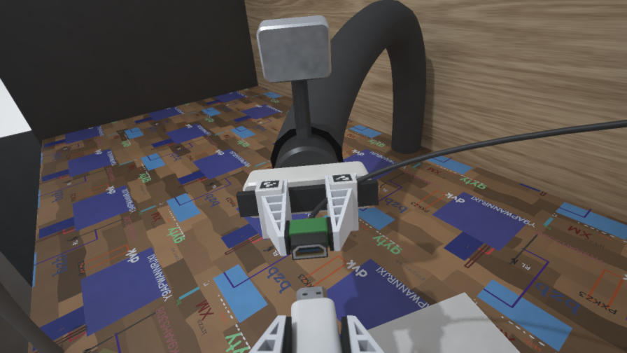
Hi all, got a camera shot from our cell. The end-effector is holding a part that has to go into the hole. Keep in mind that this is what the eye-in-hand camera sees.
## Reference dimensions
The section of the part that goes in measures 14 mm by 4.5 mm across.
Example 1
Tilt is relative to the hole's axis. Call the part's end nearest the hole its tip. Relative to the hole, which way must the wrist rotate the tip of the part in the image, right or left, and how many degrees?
Right, 3 degrees
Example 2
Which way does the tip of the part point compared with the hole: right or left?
Left
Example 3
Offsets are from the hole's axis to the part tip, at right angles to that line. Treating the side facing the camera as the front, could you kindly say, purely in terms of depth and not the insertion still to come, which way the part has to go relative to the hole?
Toward the front
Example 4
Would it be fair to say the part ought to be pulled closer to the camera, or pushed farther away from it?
pulled
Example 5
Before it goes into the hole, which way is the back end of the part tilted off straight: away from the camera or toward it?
The back end is tilted 2° away from the camera.
